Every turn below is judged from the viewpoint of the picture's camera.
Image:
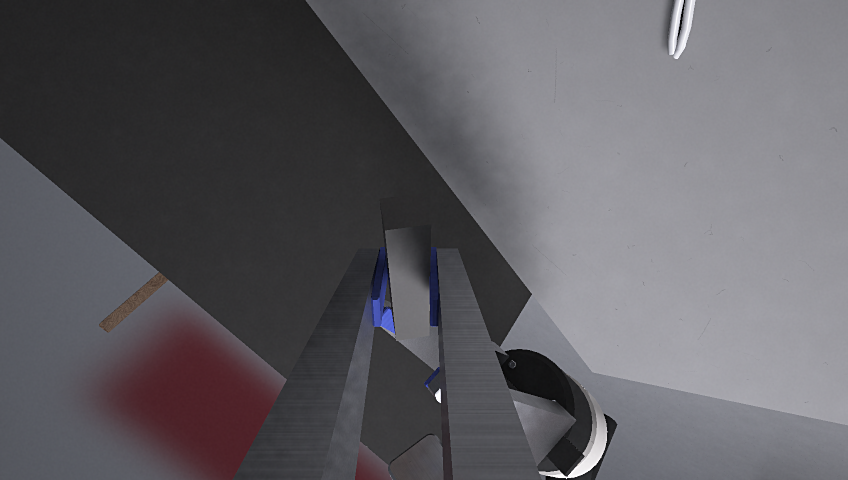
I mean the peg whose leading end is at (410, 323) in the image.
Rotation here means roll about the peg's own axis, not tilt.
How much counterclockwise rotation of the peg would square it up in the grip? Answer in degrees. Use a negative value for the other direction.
-10
